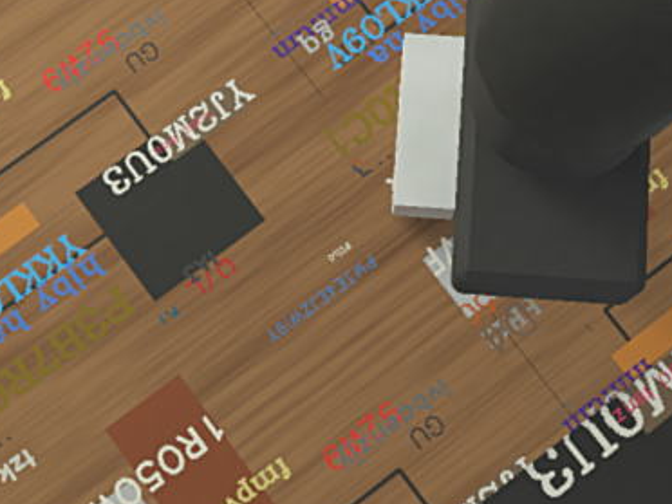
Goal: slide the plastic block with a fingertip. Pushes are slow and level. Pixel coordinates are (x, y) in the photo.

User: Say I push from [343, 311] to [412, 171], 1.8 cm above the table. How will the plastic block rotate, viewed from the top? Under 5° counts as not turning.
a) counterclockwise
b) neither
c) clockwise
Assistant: b
